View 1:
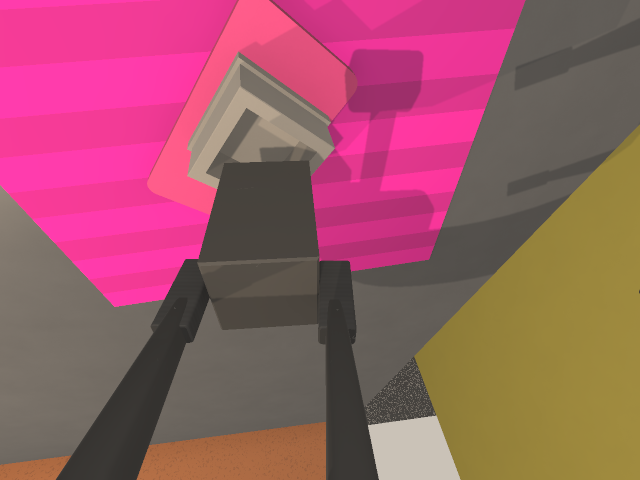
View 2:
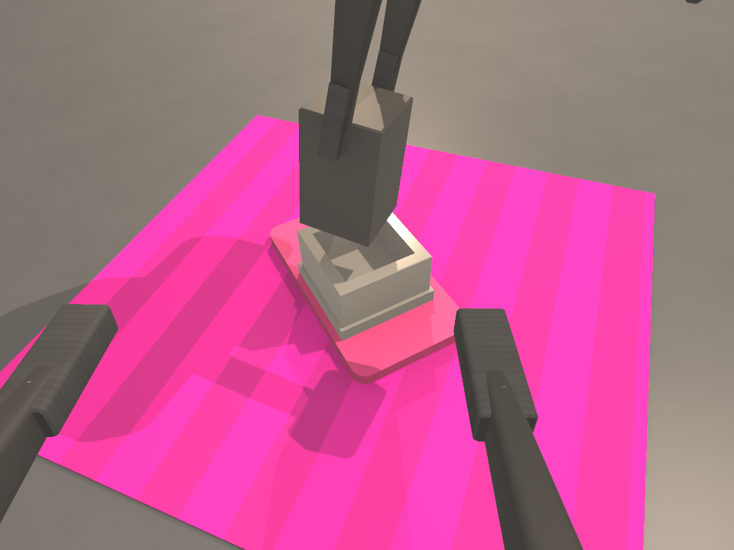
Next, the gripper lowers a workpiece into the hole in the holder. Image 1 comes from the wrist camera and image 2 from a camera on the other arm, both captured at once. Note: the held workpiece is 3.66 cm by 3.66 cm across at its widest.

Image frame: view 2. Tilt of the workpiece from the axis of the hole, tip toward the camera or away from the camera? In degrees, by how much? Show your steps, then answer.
If it were straight, the workpiece would be seen about 49° from end-on
It's seen about 52° from end-on
Its tail end leans 52 - 49 = 3° away from the camera, so its tip points toward the camera
Answer: Toward, 3°
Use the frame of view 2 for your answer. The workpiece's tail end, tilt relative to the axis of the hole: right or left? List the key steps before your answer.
Tip at x=349, y=215
50 mm back along its center line: x=356, y=124
If it were straight, that would be at x=343, y=127
The difference has a component of 12.9 px right
At about 2.31 px/mm, that's 12.9 / 2.31 = 5.6 mm
Its tail end leans asin(5.6 / 50) = 6° that way, so its tip points left
Answer: Right
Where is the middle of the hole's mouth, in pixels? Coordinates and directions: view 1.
x=261, y=162
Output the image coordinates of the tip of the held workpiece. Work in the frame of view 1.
x=271, y=195
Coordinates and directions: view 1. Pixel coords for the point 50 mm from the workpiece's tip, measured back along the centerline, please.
x=266, y=275
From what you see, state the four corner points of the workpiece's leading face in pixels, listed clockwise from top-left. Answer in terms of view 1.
x=226, y=163, x=307, y=161, x=308, y=222, x=239, y=225
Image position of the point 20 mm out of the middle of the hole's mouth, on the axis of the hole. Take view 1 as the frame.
x=264, y=186
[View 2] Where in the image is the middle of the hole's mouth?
x=362, y=243
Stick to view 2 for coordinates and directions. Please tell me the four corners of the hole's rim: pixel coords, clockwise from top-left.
x=312, y=233, x=377, y=209, x=415, y=253, x=345, y=282
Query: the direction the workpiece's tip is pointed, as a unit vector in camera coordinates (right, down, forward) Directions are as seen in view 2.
[-0.08, 0.71, 0.70]
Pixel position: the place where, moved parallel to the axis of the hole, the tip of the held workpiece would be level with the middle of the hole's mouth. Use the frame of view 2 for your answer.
x=351, y=244
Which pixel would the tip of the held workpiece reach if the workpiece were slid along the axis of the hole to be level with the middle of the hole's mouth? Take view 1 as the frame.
x=268, y=170
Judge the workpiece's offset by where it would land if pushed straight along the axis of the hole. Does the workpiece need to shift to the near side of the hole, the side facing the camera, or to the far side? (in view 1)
near
